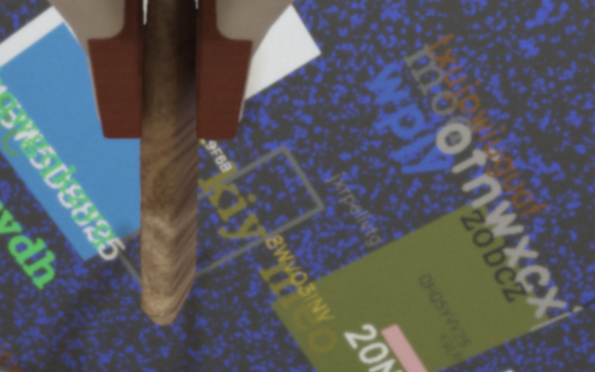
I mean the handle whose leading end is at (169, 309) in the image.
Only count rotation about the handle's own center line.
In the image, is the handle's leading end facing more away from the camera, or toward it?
away
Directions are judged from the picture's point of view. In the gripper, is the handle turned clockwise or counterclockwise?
clockwise
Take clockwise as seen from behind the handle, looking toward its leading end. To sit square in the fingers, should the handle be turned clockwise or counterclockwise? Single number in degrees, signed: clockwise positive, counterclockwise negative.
-19
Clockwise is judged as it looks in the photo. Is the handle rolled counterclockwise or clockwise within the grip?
clockwise
